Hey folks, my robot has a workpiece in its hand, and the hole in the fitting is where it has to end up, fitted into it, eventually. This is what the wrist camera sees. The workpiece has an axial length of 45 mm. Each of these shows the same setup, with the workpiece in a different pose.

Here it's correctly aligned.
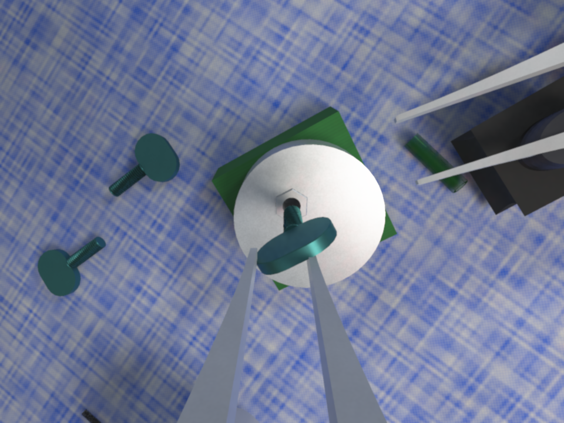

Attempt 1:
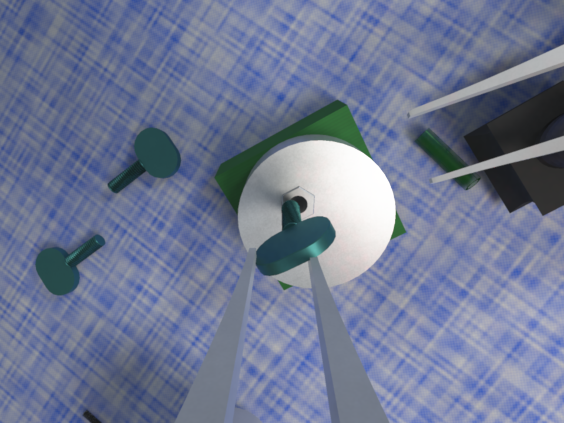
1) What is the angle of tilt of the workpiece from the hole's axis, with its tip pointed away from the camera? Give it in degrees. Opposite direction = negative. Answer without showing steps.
-3
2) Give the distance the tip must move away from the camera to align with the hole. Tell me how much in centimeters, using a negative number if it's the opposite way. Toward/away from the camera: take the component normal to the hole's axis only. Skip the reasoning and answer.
0.0

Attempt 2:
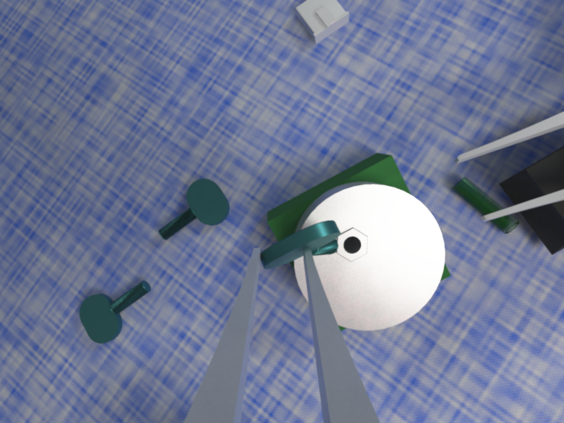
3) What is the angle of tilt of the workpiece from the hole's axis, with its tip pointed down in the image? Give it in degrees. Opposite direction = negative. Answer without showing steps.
12
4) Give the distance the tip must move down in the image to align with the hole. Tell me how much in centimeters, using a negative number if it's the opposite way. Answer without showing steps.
0.3

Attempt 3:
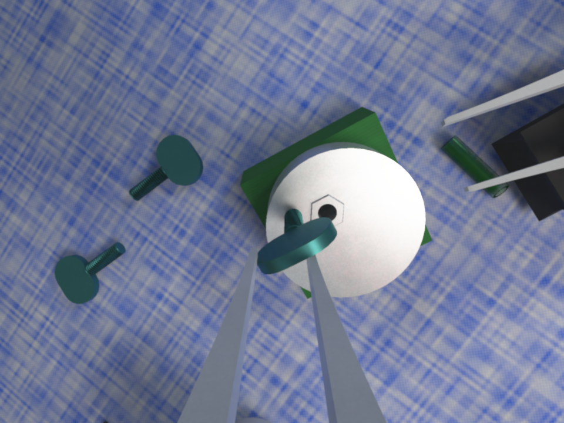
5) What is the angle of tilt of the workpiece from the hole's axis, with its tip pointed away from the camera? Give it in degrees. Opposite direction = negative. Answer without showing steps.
3

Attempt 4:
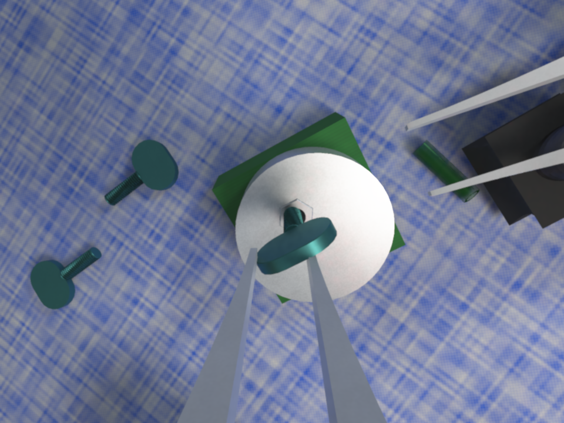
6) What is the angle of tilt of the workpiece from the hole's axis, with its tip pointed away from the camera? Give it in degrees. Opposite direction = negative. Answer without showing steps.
1
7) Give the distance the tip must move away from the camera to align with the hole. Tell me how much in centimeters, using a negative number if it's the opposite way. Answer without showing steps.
0.2

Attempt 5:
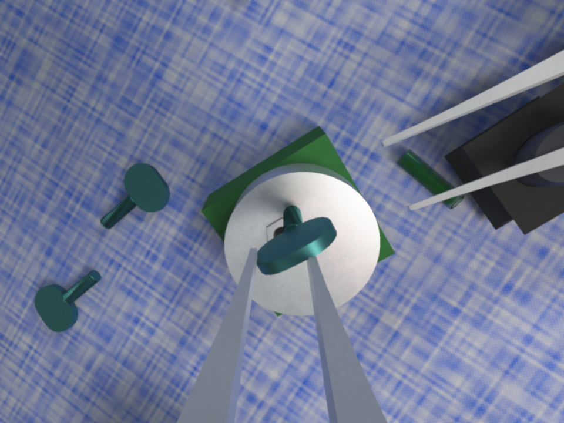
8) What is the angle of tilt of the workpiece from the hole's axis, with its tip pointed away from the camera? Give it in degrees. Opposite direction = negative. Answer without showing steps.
0
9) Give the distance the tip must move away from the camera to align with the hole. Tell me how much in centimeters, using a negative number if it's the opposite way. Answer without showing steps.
1.1
